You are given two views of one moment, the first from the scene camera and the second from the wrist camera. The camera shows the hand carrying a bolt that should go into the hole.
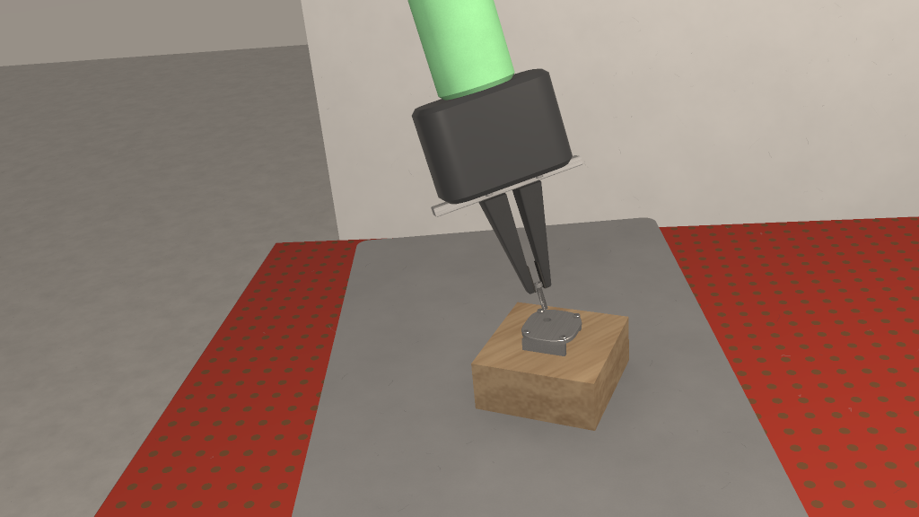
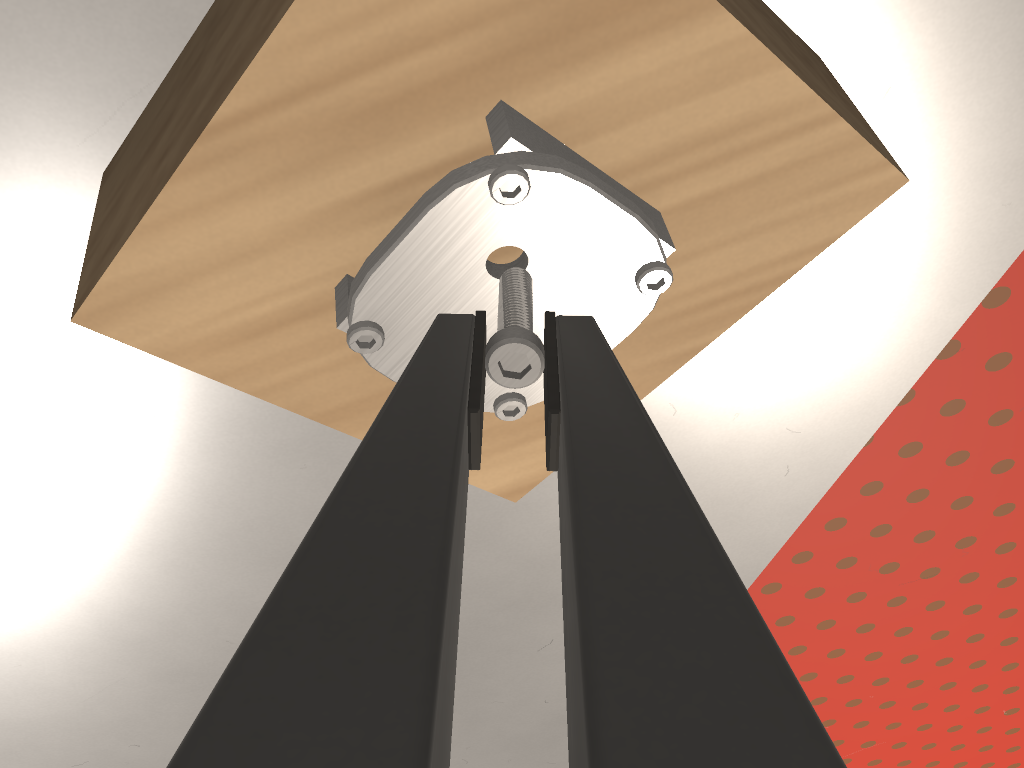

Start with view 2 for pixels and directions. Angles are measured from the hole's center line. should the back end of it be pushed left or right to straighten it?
right
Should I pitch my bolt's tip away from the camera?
No.
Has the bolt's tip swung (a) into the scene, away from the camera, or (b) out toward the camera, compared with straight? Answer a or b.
a
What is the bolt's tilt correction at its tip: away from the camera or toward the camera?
The tip needs 15° toward the camera.
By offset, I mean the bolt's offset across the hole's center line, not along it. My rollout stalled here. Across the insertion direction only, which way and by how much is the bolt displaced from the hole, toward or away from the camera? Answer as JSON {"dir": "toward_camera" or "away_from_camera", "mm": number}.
{"dir": "toward_camera", "mm": 2.8}
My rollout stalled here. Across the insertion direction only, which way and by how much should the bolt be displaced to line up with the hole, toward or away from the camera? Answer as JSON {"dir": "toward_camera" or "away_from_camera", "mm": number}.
{"dir": "away_from_camera", "mm": 2.8}
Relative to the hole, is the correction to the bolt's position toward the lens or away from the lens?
Away from the lens
